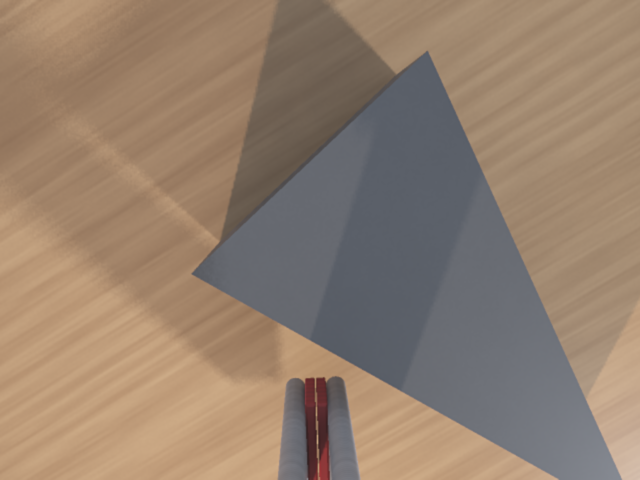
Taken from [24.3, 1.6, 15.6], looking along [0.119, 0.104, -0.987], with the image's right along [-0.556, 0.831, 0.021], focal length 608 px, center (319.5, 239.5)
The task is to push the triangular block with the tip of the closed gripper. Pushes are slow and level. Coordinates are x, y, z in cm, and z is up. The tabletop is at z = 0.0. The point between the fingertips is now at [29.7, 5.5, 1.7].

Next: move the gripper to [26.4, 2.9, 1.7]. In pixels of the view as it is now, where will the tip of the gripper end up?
[304, 251]

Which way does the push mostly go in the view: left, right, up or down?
up

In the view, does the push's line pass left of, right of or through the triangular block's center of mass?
Left of it

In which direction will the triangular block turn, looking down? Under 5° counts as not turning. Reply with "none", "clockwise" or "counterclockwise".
clockwise
